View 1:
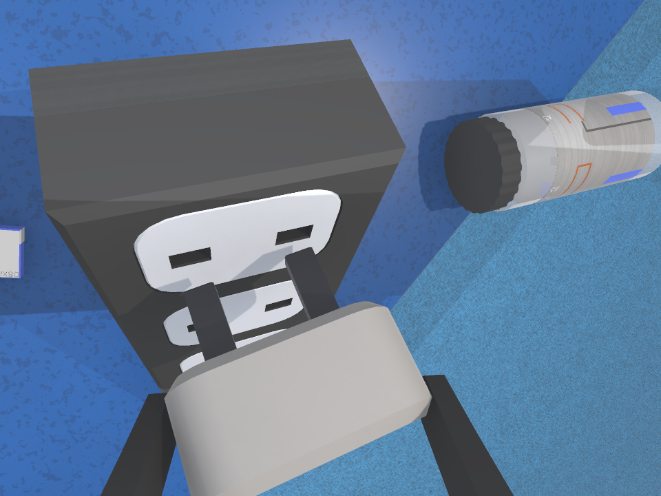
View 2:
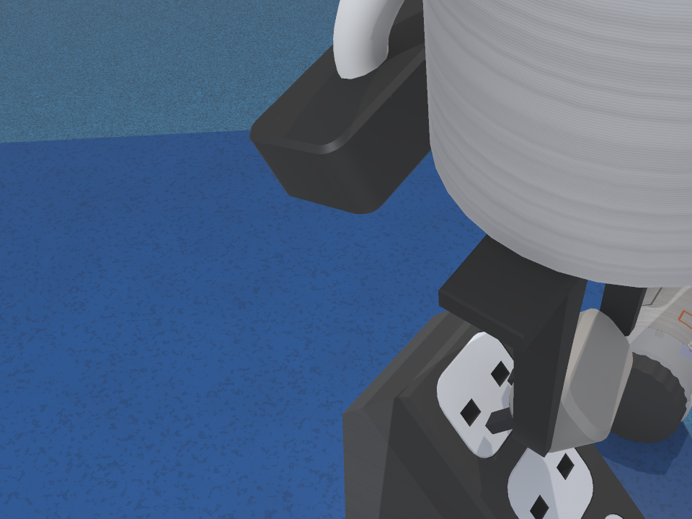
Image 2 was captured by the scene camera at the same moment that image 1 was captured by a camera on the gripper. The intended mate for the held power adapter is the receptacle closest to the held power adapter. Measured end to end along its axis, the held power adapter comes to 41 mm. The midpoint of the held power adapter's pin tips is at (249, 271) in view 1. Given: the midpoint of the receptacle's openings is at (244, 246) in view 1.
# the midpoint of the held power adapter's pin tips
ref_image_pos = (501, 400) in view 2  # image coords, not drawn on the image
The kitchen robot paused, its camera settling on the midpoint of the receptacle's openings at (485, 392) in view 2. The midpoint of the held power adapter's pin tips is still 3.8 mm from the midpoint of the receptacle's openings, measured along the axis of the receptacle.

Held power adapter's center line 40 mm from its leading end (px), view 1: (321, 458)
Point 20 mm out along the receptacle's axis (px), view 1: (271, 335)
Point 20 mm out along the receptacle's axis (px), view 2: (529, 380)
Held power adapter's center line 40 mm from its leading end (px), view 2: (600, 370)
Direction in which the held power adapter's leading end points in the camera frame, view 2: [-0.62, 0.35, 0.71]
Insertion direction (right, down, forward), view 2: [-0.58, 0.31, 0.75]
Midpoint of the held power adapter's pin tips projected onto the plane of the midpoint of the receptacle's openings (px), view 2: (494, 402)
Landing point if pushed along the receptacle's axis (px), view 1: (245, 256)
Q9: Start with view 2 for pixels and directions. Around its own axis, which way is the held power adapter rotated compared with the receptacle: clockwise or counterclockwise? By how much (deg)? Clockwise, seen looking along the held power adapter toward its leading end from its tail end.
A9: Counterclockwise, 7°
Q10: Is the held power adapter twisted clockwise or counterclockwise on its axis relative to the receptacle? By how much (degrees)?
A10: Counterclockwise, 7°
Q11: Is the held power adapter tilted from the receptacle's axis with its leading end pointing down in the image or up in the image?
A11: Down
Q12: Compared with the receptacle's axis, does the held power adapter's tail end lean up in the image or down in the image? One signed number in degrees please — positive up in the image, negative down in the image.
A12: 2
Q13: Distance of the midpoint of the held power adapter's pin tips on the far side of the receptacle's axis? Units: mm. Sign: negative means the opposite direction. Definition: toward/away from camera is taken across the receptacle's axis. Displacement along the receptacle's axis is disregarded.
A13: 2.4
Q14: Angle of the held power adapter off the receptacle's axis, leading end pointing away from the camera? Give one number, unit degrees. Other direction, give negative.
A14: -3
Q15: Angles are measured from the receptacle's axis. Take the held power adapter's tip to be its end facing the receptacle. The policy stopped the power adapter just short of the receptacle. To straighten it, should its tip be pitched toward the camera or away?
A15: Its tip should be pitched away from the camera.
